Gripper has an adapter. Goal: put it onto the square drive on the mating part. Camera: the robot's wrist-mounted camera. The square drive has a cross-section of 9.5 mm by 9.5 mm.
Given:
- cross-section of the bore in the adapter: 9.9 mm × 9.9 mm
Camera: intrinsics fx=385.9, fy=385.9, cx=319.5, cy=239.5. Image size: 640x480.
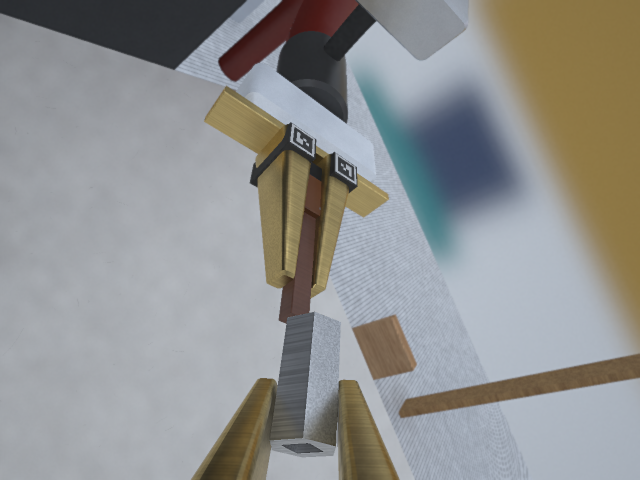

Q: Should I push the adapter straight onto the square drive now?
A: Not yet. Tilt the adapter's rear end 2° further from the camera, pivoting on its leading end. Turn it 23° anticlockwise, as seen from its rear end. Move the adapter 8.0 mm to the left and 12.8 mm further from the camera. Then slide it straight on.
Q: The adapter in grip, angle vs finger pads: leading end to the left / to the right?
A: Right
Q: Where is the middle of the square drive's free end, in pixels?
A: (293, 320)
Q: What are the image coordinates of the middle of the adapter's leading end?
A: (313, 326)
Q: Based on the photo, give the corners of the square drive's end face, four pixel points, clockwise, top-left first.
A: (277, 320), (291, 312), (309, 320), (296, 327)
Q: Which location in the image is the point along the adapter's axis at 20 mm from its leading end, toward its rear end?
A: (308, 379)
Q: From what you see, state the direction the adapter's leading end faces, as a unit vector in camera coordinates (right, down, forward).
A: [0.07, -0.74, 0.66]
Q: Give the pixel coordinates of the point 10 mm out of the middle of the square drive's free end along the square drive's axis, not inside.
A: (291, 343)
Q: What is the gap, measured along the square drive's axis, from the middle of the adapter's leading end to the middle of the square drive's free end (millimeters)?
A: 8.7
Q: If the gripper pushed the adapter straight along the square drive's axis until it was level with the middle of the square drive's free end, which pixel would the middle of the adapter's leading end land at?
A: (314, 306)
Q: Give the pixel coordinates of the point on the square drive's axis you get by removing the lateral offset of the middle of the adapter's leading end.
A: (291, 339)
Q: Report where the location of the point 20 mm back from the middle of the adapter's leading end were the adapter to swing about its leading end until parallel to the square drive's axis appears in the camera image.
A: (310, 380)
